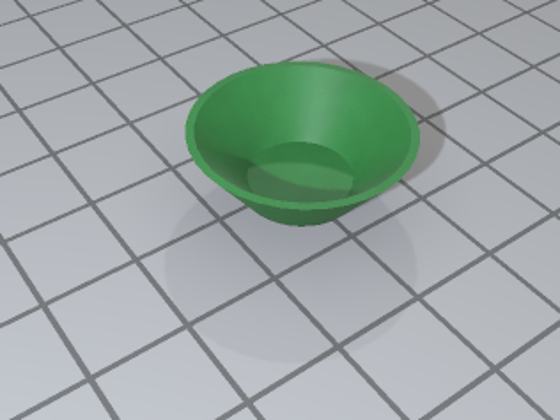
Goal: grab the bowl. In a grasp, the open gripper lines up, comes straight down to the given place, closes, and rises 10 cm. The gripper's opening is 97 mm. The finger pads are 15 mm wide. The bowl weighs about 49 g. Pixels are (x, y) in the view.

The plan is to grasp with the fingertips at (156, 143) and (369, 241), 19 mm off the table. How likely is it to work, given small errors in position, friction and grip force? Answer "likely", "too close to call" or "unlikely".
too close to call
